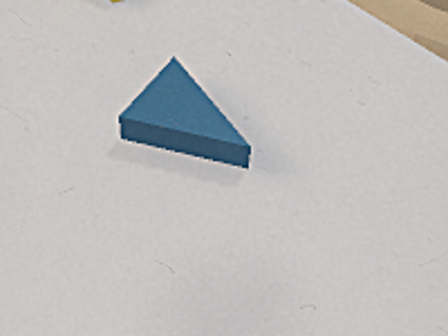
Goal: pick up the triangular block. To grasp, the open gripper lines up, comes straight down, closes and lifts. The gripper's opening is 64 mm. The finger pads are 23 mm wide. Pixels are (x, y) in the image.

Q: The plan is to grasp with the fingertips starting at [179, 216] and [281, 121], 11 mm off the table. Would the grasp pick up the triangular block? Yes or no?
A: Yes
